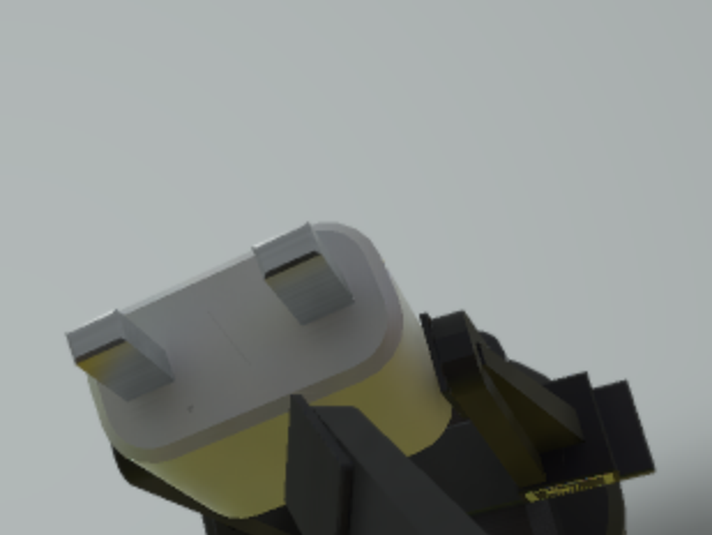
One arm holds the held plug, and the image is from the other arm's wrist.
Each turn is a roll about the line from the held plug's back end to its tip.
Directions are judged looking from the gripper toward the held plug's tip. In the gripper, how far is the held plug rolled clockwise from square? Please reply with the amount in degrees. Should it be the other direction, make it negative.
7

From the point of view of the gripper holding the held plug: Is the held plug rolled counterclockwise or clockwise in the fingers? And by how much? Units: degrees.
Clockwise, 7°
